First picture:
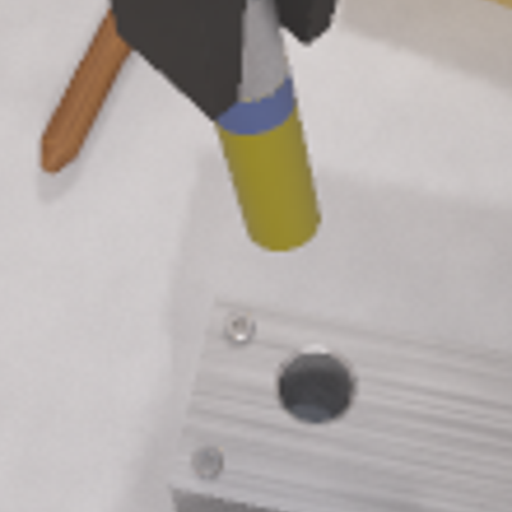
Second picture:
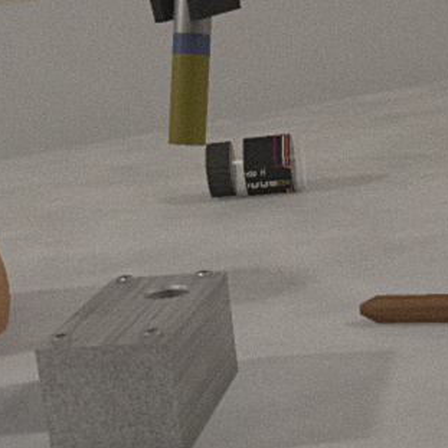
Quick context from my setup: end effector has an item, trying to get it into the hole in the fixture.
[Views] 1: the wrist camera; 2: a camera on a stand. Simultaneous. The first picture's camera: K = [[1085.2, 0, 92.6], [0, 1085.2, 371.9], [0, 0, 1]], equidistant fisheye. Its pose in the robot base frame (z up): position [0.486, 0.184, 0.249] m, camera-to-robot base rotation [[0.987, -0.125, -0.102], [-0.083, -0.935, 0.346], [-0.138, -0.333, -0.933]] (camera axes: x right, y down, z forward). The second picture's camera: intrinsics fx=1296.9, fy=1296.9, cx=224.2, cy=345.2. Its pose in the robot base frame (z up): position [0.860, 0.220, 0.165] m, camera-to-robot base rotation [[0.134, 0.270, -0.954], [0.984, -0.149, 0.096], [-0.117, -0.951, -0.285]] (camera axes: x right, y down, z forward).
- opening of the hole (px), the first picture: [316, 385]
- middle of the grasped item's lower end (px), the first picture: [283, 222]
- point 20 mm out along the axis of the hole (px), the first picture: [323, 342]
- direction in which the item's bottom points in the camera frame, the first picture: [0.29, 0.48, 0.83]
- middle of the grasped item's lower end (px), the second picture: [186, 145]
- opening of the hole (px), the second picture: [167, 291]
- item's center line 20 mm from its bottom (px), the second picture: [190, 72]
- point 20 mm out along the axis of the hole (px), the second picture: [158, 222]
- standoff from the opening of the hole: 39.5 mm
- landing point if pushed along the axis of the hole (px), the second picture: [204, 282]
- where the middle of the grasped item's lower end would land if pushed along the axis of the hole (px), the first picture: [278, 328]
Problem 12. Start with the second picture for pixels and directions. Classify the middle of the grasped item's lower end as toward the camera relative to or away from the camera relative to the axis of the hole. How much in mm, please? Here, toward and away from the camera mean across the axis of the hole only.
5.7 mm away
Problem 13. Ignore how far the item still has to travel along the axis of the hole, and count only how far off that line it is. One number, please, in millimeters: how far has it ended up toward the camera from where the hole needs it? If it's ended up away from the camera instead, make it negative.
-5.7 mm
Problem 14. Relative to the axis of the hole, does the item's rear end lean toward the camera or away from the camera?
away
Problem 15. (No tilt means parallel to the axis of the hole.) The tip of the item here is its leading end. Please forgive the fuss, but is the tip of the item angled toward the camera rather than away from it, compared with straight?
Yes
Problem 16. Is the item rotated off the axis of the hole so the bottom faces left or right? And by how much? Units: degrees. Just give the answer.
10° left
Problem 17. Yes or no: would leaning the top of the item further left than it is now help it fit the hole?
yes
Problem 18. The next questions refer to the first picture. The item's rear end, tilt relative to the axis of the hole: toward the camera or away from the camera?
away
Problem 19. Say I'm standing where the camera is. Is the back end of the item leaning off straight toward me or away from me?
Away
